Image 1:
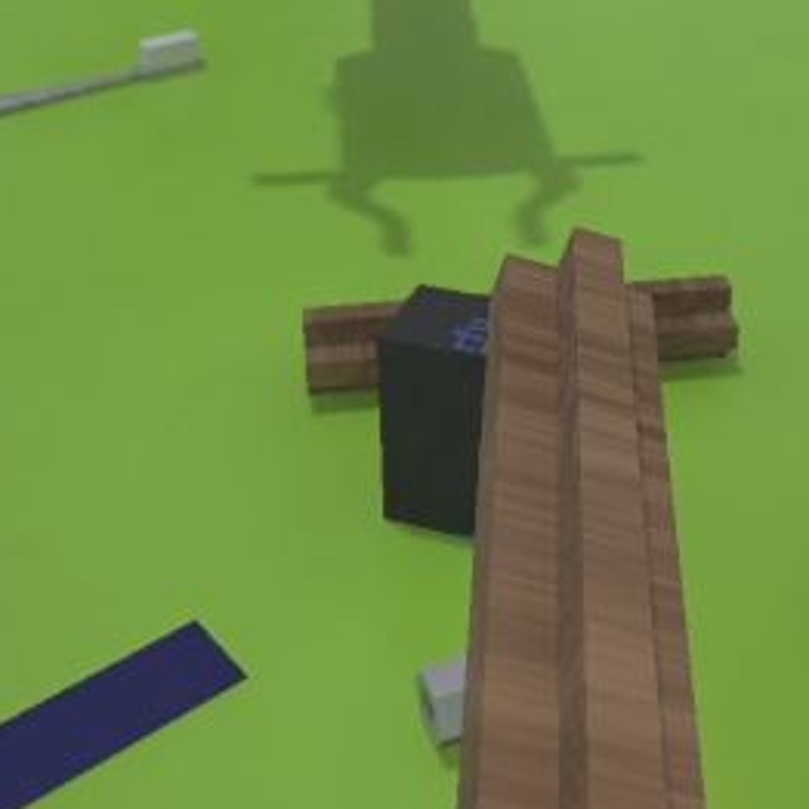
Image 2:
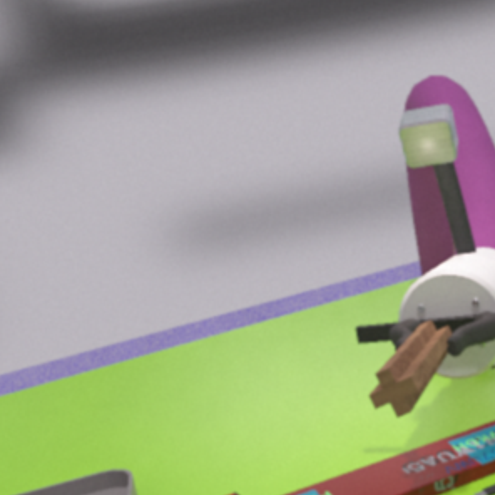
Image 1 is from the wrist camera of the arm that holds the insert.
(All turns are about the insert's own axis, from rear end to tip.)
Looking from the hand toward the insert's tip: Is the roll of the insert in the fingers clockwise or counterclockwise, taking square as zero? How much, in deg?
Clockwise, 18 degrees

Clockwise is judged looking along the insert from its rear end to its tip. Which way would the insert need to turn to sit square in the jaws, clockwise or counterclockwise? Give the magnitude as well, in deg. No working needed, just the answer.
Counterclockwise, 18 degrees
